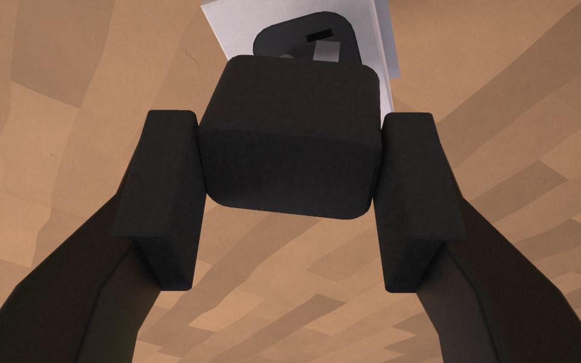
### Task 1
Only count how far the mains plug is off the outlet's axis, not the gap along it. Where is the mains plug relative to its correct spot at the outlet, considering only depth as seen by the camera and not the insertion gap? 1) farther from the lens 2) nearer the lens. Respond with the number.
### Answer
2
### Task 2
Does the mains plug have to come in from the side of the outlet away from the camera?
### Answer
No
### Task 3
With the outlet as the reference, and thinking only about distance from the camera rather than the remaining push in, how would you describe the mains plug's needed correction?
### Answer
Further from the camera
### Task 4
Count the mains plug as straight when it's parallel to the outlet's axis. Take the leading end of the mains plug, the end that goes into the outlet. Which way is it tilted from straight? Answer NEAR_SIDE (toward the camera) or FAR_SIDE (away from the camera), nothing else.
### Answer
FAR_SIDE
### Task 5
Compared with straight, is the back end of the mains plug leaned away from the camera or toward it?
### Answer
Toward the camera
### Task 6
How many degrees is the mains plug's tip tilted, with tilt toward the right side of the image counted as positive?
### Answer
4°
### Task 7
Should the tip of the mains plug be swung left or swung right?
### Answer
It should be swung left.
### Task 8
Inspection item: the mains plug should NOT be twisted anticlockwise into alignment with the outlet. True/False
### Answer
False
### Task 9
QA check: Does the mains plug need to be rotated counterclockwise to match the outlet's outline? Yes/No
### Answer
Yes
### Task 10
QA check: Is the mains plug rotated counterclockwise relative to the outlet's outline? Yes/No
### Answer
No
